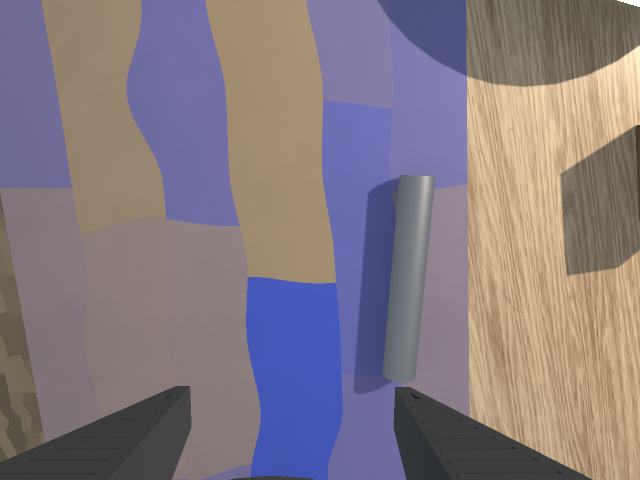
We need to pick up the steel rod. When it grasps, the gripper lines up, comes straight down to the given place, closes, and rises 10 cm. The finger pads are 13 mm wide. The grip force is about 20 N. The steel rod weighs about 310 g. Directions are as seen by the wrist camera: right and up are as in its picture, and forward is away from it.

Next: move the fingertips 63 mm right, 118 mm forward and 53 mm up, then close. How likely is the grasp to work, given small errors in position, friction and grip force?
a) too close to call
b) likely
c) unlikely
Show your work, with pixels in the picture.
Open fingertips: [360, 235] and [463, 236]
Their height above the table: 9 mm
Way in: clear.
The fingers overlap it by 11 mm from their tips.
Width at the pads: 20 mm
Once gripped, the pads press on it head-on.
Weight: about 310 g
Center of mass: [407, 279], 26 mm horizontally from the middle of where it's gripped
The pads can hold that.
Answer: b

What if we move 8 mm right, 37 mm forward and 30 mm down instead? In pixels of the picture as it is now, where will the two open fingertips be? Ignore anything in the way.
[241, 443] and [397, 443]

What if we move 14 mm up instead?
[190, 360] and [394, 361]

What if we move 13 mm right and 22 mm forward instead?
[246, 381] and [418, 382]

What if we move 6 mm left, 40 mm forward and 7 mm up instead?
[207, 348] and [360, 349]

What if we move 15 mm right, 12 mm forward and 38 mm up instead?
[248, 279] and [433, 280]

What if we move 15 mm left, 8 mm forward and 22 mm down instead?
[153, 464] and [345, 464]
